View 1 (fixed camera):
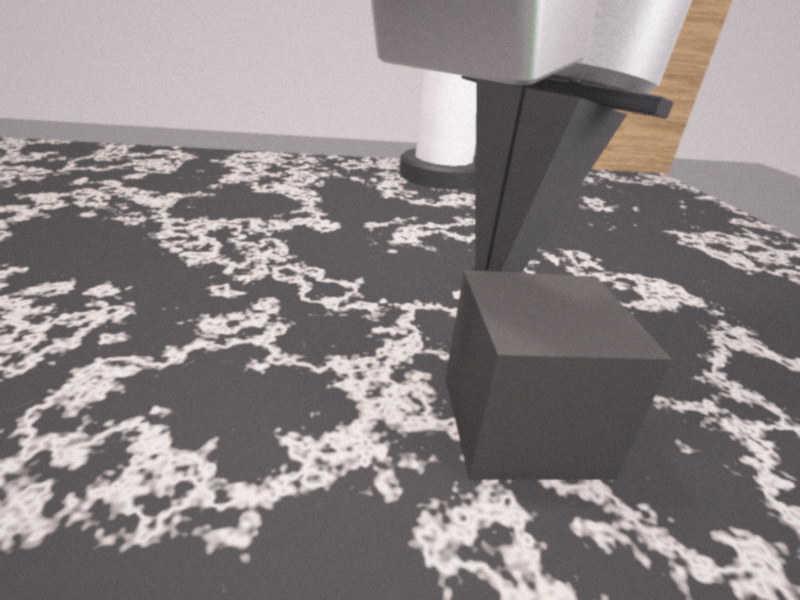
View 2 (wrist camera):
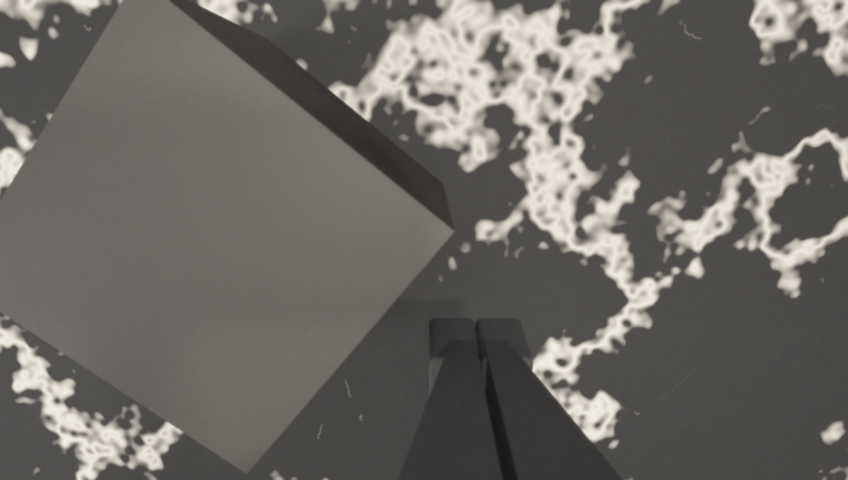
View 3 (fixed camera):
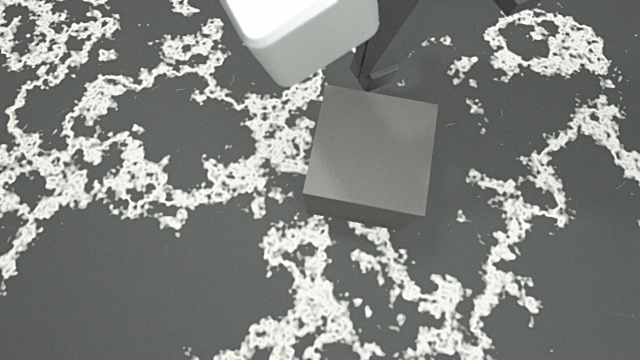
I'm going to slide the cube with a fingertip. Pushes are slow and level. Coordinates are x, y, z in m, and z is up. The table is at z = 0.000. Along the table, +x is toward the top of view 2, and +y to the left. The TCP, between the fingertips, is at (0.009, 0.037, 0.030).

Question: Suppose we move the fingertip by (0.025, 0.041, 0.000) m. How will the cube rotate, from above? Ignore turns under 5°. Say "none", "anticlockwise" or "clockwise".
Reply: none

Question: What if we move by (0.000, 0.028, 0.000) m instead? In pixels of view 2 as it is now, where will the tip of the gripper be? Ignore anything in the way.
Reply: (343, 352)

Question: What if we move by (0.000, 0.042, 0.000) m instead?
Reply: (278, 352)

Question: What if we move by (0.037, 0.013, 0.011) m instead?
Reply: (412, 193)

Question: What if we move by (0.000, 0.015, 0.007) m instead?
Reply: (403, 368)

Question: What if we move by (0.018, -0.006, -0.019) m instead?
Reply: (491, 250)
